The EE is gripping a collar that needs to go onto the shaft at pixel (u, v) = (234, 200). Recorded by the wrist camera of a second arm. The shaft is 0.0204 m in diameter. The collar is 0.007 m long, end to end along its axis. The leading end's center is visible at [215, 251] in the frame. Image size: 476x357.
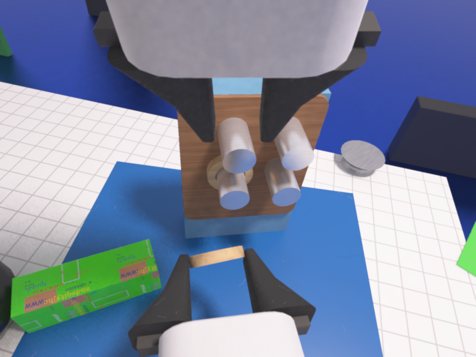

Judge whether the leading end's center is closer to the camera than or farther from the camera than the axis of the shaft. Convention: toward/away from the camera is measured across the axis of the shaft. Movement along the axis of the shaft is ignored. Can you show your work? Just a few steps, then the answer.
Leading end at [215, 251], shaft at [234, 200]
Gap along the axis ≈ 34.5 mm
Pushed straight on, it lands at [210, 207]
Its miss has a component of 2.8 px farther from the camera
Scale that way ≈ 0.9 px/mm
Offset = 2.8 / 0.9 = 3.1 mm
Answer: farther
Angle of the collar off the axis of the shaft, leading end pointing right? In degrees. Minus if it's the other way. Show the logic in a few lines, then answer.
Leading end at [215, 251]
10 mm back along its center line: [218, 268]
If it were straight, that would be at [217, 266]
The difference has a component of 0.9 px right
At about 1.68 px/mm, that's 0.9 / 1.68 = 0.5 mm
Its back end leans asin(0.5 / 10) = 3° that way, so its leading end points left
Answer: -3
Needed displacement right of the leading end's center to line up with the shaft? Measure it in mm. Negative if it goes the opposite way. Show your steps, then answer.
Leading end at [215, 251], shaft at [234, 200]
Gap along the axis ≈ 34.5 mm
Pushed straight on, it lands at [210, 207]
Its miss has a component of 25.1 px left
Scale that way ≈ 1.47 px/mm
Offset = 25.1 / 1.47 = 17.1 mm
Answer: +17.1
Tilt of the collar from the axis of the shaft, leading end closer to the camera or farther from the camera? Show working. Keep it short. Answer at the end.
If it were straight, the collar would be seen about 60° from end-on
It's seen about 88° from end-on
Its back end leans 88 - 60 = 28° farther from the camera, so its leading end points closer to the camera
Answer: closer
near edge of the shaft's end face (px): [233, 190]
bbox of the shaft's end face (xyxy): [220, 190, 249, 209]
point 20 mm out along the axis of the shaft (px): [239, 224]
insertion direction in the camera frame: [-0.15, -0.73, 0.67]
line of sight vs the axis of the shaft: 52°
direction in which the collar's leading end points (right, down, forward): [-0.21, -0.95, 0.23]
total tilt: 29°
